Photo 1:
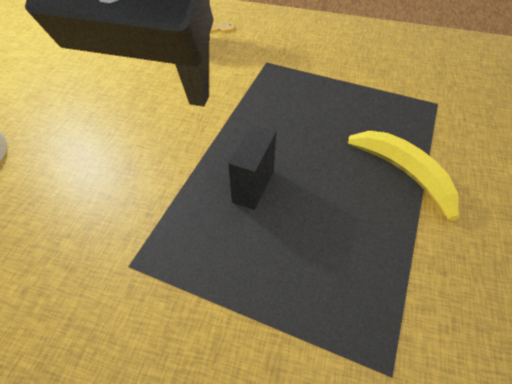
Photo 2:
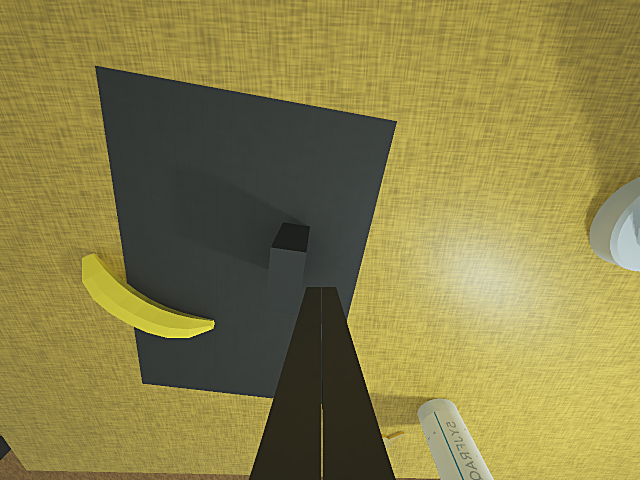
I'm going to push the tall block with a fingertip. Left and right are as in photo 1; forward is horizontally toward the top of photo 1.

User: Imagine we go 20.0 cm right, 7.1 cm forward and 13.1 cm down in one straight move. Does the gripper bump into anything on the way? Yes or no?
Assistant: Yes
